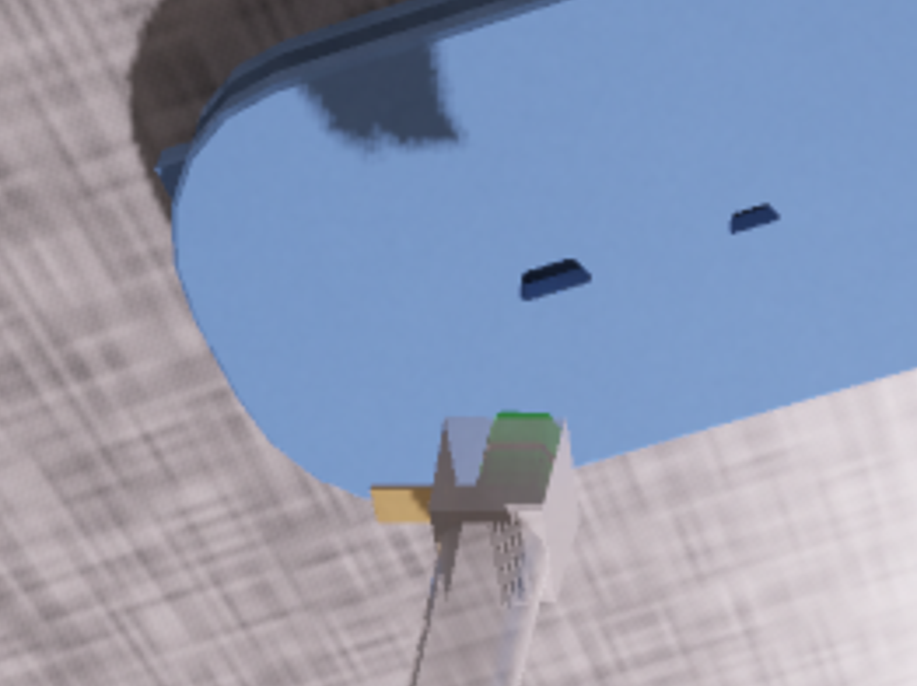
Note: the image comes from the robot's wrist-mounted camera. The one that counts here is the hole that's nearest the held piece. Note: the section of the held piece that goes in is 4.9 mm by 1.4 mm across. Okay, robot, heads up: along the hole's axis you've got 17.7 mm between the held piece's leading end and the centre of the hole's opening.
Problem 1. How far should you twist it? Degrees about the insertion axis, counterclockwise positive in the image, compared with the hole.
+14

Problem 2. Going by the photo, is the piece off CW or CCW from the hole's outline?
It's off 14° CW.

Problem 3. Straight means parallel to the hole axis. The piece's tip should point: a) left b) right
a

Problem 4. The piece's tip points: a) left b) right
b

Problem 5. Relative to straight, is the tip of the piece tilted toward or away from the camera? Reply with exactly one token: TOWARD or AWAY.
TOWARD

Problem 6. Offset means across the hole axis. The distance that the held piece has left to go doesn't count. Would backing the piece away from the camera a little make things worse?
Yes

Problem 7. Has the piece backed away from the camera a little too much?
Yes
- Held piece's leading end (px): [525, 421]
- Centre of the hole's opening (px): [552, 278]
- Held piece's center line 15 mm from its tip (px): [495, 546]
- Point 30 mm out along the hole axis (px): [549, 490]
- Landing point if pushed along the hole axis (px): [528, 303]
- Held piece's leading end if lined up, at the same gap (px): [550, 395]
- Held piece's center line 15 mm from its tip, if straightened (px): [521, 539]
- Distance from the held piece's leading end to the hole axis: 2.6 mm
